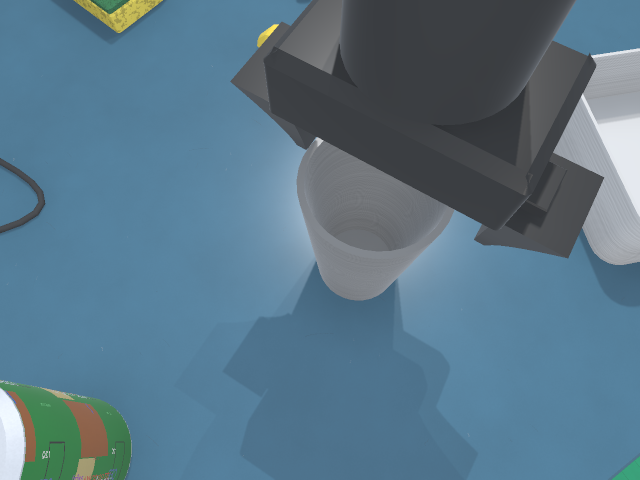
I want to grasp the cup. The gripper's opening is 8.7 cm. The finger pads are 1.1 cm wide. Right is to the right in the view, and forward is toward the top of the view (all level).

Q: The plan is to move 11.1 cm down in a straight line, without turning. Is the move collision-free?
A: No
